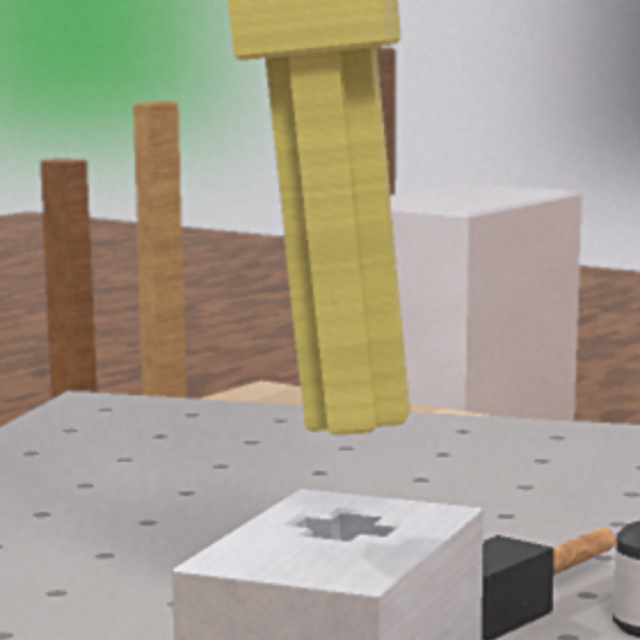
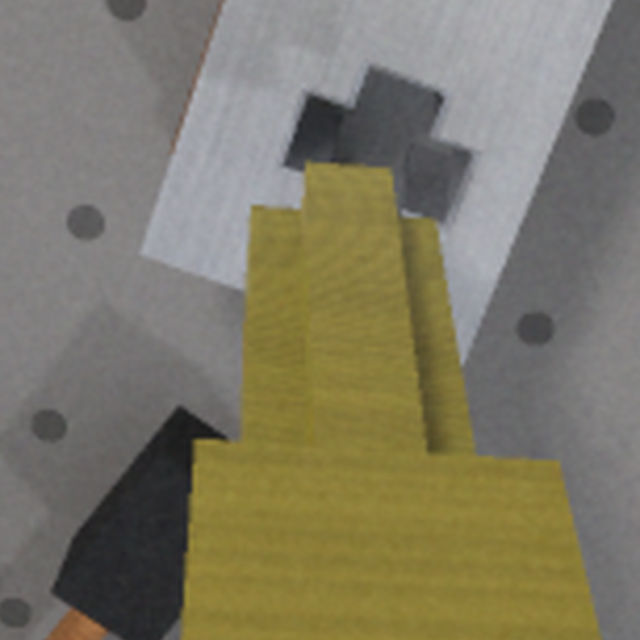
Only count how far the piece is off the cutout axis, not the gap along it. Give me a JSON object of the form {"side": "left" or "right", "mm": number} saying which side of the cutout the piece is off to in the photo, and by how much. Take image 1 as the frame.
{"side": "right", "mm": 3.0}
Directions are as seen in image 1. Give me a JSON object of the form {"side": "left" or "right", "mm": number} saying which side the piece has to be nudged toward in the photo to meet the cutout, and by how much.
{"side": "left", "mm": 3.0}
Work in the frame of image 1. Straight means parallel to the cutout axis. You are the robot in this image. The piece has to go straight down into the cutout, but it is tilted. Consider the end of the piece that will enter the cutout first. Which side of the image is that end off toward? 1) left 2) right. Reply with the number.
2
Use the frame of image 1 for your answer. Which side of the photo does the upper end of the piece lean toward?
The left.
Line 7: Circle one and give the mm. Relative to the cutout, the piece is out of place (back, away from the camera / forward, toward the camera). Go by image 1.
Back, away from the camera, 3.3 mm
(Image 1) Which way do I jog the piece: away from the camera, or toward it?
toward
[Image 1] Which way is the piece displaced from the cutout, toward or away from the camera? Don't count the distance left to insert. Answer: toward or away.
away
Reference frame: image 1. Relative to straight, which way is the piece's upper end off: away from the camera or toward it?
Its upper end is off away from the camera.
